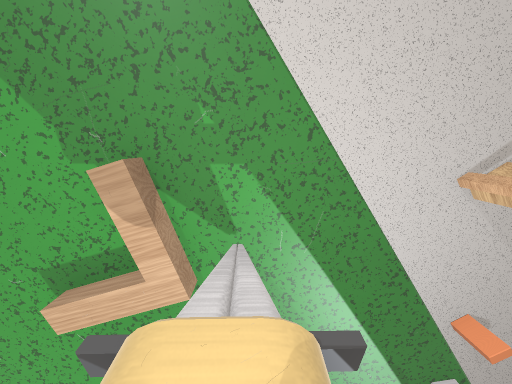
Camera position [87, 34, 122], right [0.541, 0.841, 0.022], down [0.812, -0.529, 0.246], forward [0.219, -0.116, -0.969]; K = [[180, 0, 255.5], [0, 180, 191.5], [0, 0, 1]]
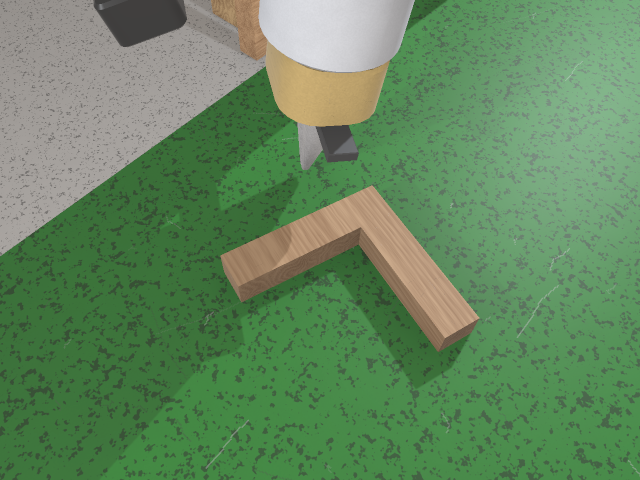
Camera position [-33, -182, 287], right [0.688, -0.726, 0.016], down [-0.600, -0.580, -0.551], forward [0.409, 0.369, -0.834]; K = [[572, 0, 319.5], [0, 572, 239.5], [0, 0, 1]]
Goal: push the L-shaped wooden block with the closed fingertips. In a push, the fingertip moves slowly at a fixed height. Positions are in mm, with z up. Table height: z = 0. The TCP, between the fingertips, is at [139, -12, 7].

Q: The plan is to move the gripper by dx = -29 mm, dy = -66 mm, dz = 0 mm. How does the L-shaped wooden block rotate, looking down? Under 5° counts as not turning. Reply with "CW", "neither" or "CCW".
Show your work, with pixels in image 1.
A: The push goes from [237, 245] to [138, 261].
In image 1, it goes mostly left.
The center of mass is at [132, 264].
The push's line passes through the center of mass.
Pushing left, through the center of mass, slides it with almost no turn.
Answer: neither

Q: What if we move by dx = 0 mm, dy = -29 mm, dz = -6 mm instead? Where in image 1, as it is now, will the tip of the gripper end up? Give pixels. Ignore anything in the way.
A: [207, 260]

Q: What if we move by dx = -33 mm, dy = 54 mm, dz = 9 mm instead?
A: [282, 167]
